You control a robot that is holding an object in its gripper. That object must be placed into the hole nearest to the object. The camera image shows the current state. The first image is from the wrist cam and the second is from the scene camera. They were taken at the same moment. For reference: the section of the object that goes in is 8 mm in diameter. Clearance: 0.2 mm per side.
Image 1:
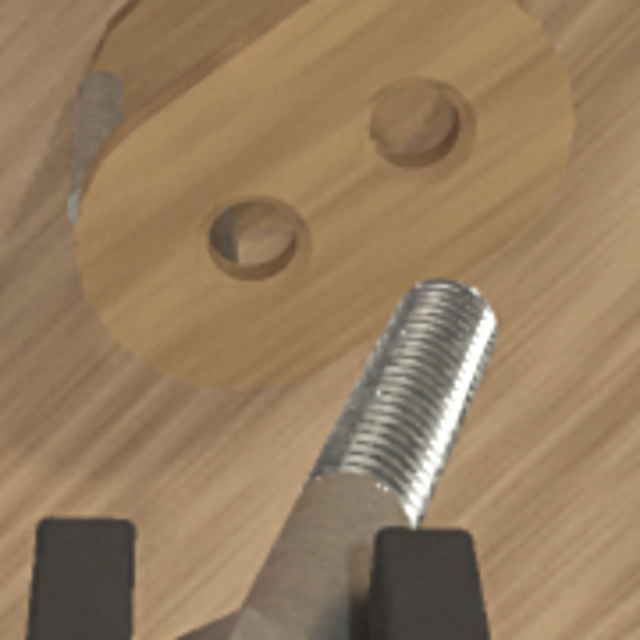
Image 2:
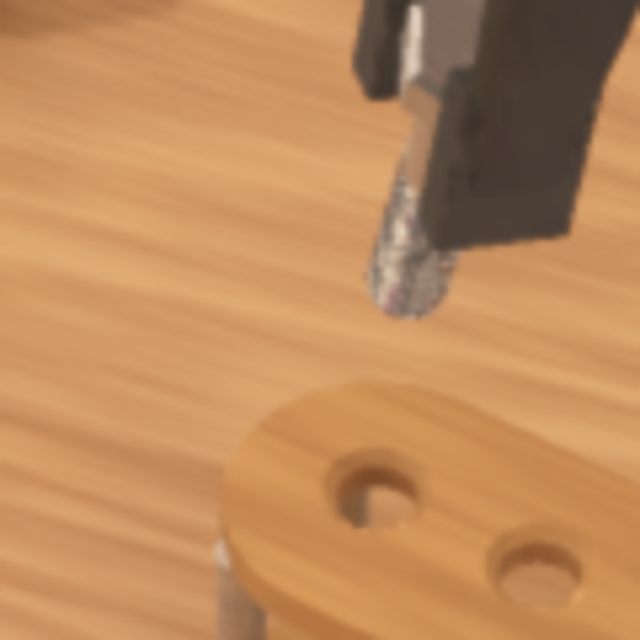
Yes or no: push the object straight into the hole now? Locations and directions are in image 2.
No. Swing the object's tail end 7 degrees to the left and 20 degrees further from the camera, pivoting on its tip. Move the object 2.6 mm to the left and 0.5 mm further from the camera. Then push it straight in.
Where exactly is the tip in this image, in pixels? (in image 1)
(447, 322)
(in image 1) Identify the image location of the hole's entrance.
(416, 132)
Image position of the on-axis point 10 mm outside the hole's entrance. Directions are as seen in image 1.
(431, 181)
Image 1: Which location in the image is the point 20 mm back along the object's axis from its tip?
(382, 463)
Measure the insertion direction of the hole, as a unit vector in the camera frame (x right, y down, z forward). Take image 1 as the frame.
[-0.03, -0.33, 0.94]
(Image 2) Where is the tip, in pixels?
(406, 283)
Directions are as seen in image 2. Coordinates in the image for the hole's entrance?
(377, 489)
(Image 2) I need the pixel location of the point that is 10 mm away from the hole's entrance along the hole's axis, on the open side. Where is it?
(377, 421)
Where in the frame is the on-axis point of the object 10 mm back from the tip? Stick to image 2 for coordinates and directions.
(419, 241)
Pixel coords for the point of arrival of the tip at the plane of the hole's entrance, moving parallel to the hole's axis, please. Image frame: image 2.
(403, 493)
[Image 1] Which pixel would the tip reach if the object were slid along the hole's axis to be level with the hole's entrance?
(399, 155)
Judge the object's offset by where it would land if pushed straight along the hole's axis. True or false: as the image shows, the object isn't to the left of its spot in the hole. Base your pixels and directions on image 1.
False
